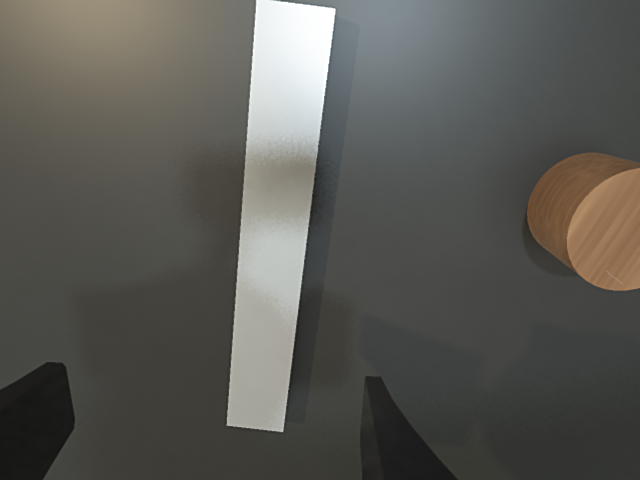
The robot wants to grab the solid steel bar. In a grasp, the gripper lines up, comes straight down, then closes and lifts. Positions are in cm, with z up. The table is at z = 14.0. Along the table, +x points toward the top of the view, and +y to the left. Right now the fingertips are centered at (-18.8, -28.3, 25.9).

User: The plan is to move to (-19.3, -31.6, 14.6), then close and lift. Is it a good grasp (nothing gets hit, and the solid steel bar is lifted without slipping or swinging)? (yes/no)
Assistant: no

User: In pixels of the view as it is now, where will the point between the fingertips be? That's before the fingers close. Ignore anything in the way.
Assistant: (344, 248)

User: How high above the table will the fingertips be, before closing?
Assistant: 0.6 cm

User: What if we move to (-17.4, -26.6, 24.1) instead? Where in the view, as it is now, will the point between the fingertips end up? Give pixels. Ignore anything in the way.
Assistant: (158, 308)
